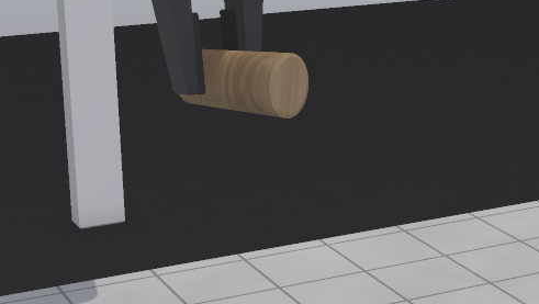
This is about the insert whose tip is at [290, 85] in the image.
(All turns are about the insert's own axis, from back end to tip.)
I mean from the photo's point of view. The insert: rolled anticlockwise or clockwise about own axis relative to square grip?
Clockwise

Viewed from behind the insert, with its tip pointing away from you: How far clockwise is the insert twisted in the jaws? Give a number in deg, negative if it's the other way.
-10

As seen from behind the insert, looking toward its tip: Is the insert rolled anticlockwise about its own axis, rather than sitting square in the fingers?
Yes

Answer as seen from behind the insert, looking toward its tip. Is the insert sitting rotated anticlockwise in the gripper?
Yes
